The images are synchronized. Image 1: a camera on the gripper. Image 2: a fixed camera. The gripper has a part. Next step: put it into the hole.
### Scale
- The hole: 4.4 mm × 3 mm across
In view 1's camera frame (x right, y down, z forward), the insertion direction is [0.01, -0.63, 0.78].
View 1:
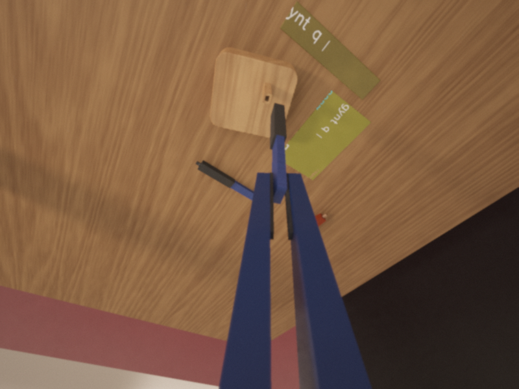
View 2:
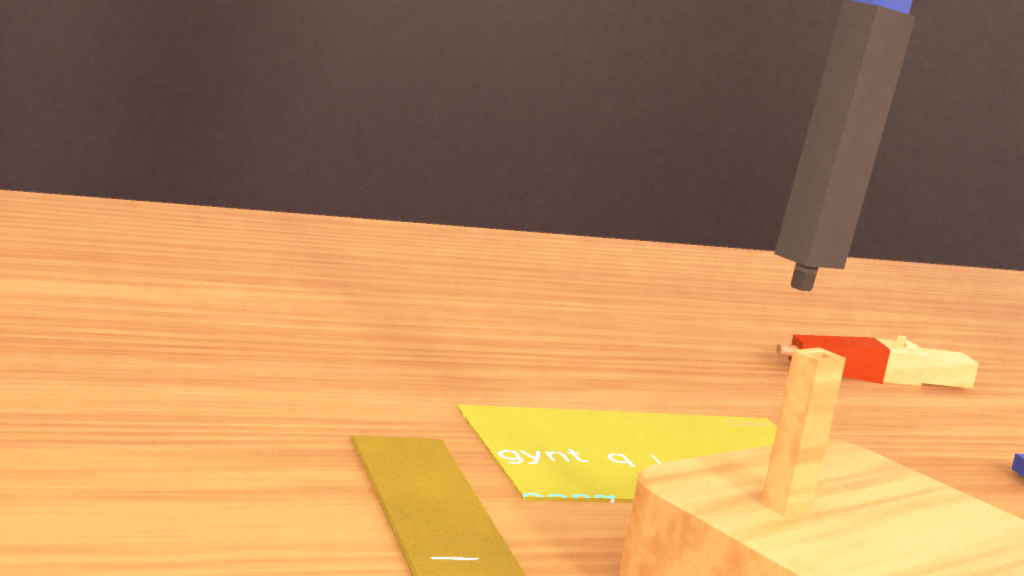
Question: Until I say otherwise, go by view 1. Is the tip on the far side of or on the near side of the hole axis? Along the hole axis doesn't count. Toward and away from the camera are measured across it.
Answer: far side
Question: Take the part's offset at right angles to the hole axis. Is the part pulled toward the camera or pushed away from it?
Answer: pushed
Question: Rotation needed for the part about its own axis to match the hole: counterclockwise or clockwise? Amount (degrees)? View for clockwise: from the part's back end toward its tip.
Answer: Hard to tell from this view: somewhere between 19° clockwise and 9° counterclockwise. A closer look or another angle would help.
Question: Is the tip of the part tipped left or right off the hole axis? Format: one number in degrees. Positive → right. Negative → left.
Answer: 2
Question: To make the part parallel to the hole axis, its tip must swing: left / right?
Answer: left
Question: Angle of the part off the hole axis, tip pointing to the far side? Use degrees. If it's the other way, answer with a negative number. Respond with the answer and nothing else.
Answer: -4
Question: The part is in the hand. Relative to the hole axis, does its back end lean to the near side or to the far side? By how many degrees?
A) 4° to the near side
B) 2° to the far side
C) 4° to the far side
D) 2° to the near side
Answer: C
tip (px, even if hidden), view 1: (277, 107)
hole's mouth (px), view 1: (267, 98)
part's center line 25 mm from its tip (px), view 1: (277, 124)
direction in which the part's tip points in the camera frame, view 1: [0.04, -0.68, 0.73]
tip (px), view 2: (801, 289)
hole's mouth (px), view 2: (819, 354)
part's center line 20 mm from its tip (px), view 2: (833, 175)
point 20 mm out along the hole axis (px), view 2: (845, 238)
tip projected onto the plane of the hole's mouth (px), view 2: (790, 339)
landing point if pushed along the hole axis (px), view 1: (276, 103)
